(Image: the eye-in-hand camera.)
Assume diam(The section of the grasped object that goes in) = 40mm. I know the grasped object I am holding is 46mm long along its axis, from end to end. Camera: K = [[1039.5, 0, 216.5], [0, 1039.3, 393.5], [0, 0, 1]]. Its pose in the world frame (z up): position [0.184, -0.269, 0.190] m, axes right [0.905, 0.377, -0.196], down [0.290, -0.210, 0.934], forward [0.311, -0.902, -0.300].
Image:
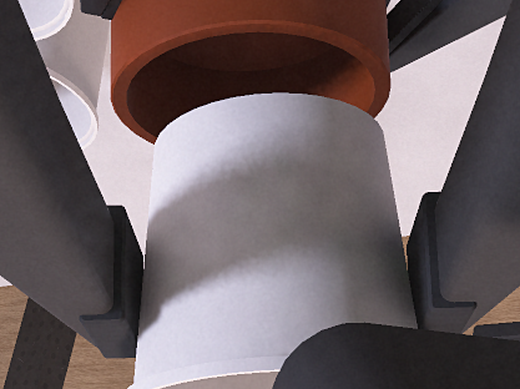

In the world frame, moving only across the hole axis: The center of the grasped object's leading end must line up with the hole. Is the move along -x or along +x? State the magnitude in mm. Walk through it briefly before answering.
Move right ≈ -3.0 mm, along [0.88, 0.43, -0.21]
Move farther from the camera ≈ -0.7 mm, along [0.42, -0.90, -0.10]
x: -3.0 × 0.88 + -0.7 × 0.42 = -2.9 mm
Answer: -x, 2.9 mm
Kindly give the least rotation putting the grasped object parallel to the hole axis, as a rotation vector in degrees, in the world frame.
[0, 0, 0]
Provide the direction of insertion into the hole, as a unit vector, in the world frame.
[-0.23, 0.00, -0.97]
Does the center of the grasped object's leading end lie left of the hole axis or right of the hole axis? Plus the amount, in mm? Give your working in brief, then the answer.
Leading end at (268, 150), hole at (250, 101)
Gap along the axis ≈ 9.2 mm
Pushed straight in, it lands at (267, 102)
Its miss has a component of 16.8 px right
Scale that way ≈ 5.68 px/mm
Offset = 16.8 / 5.68 = 3.0 mm
Answer: Right, 3.0 mm
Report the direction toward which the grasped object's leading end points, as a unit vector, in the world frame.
[-0.24, 0.00, -0.97]
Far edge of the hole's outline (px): (252, 155)
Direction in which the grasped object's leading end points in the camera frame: [-0.03, -0.98, 0.22]
